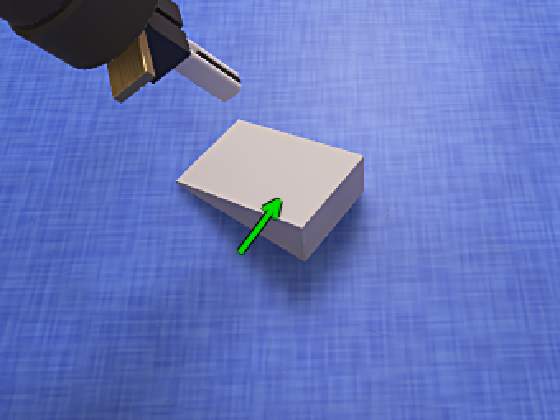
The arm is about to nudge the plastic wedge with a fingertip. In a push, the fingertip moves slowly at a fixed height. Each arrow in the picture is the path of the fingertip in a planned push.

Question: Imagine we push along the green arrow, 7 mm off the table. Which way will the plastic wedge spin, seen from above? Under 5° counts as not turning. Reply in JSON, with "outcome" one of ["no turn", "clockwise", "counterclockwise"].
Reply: {"outcome": "no turn"}

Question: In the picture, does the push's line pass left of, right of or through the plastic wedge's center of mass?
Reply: Through it

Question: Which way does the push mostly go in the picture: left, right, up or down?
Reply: up

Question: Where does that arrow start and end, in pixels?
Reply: From [240, 251] to [277, 201]
